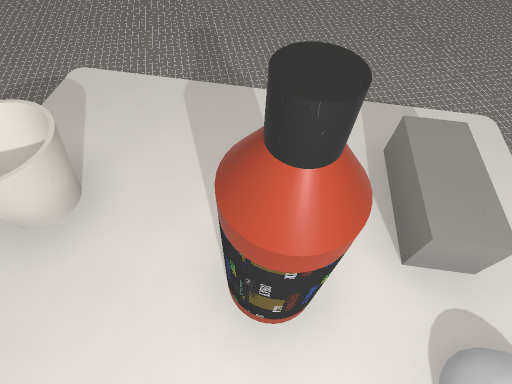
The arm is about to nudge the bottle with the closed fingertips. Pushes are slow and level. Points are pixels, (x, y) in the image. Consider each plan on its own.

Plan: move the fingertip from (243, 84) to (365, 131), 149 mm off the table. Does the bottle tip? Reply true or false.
true

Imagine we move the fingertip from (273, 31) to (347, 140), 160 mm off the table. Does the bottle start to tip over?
Yes
